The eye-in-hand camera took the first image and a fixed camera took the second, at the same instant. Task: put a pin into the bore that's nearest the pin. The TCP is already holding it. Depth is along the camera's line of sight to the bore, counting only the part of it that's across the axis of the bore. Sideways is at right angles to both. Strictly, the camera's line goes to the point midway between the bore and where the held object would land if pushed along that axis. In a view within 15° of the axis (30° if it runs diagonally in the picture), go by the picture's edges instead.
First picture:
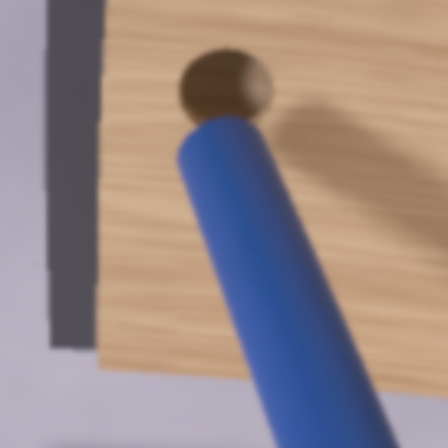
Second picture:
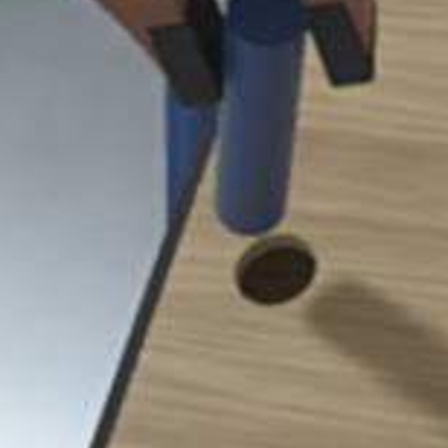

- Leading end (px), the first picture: (221, 153)
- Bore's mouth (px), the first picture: (226, 92)
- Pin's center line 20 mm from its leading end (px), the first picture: (262, 256)
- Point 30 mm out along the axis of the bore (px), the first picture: (216, 184)
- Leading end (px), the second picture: (250, 202)
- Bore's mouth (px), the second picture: (275, 269)
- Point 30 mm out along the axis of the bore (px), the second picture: (237, 168)
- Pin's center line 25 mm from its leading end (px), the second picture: (255, 151)
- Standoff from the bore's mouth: 21 mm
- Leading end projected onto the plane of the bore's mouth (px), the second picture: (276, 270)
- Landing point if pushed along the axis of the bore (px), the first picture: (227, 93)
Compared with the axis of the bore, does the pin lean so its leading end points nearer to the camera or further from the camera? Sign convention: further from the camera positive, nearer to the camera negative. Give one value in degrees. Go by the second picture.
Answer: 20
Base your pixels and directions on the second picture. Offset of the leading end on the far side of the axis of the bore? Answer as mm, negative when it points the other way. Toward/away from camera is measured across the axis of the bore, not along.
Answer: 0
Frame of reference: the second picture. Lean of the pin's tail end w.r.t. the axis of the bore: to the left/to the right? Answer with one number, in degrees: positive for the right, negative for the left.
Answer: 8
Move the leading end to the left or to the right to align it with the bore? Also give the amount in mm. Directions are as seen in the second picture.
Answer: 0 mm
